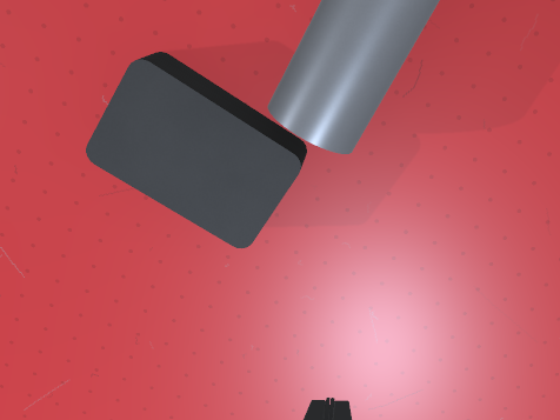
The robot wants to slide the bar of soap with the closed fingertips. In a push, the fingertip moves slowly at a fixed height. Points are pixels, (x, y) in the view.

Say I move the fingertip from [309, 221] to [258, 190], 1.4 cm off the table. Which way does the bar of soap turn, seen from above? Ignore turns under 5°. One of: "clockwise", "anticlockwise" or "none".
none
